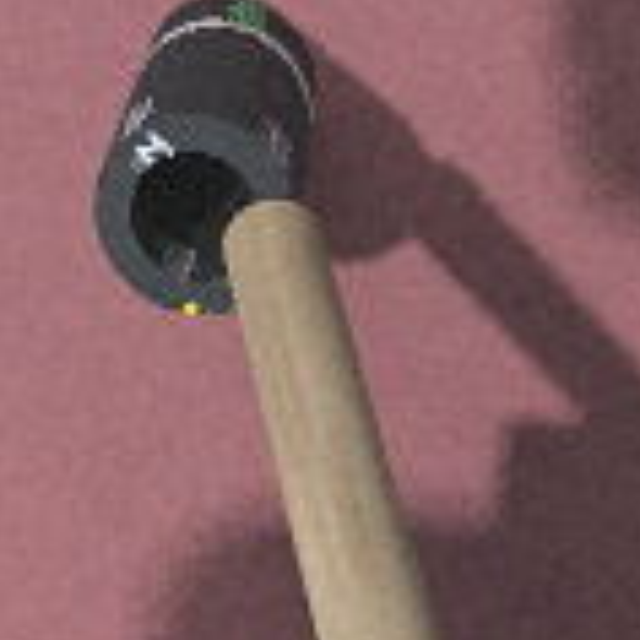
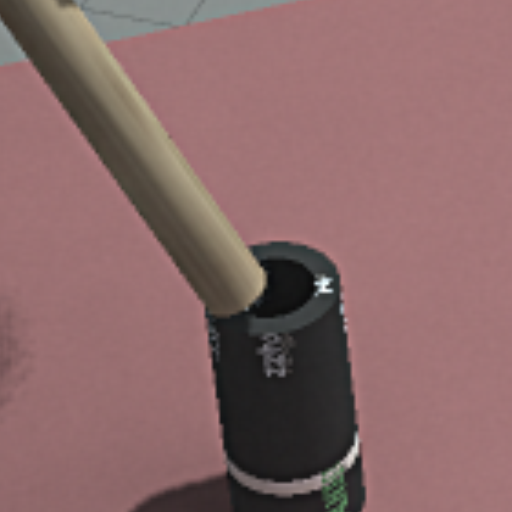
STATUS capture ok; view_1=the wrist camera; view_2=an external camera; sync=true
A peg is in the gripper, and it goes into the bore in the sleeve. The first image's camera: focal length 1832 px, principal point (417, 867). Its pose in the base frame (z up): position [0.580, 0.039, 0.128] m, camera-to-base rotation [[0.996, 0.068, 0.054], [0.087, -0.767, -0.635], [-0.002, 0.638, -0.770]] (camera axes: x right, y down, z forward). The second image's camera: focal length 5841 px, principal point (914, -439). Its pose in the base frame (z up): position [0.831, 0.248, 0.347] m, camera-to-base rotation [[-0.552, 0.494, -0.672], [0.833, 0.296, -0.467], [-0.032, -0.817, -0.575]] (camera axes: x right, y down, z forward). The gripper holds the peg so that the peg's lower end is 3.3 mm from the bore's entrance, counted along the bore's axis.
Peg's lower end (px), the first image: (272, 242)
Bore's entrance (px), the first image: (195, 218)
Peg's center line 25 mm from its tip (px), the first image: (365, 588)
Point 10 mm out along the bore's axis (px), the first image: (176, 289)
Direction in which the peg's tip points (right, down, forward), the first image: [-0.21, -0.82, 0.53]
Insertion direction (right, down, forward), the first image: [0.00, -0.64, 0.77]
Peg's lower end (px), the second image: (235, 290)
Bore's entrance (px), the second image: (271, 287)
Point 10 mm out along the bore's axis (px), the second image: (259, 194)
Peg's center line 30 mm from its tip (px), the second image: (57, 37)
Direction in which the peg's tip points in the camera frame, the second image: [0.39, 0.72, 0.57]
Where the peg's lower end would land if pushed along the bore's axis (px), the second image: (239, 320)
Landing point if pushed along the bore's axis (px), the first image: (276, 220)

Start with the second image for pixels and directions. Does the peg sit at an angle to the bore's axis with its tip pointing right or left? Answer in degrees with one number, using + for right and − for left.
+22

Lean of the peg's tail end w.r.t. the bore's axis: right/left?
Left

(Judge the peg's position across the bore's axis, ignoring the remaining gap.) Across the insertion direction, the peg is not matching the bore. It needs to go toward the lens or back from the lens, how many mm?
Back from the lens, 3.4 mm.

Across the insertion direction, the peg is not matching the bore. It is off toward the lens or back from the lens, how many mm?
Toward the lens, 3.4 mm.

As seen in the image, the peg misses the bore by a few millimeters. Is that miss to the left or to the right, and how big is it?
To the left, 2.9 mm

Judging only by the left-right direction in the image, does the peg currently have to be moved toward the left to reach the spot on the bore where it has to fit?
No

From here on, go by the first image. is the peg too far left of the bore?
no

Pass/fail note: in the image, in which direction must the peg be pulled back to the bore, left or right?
Left
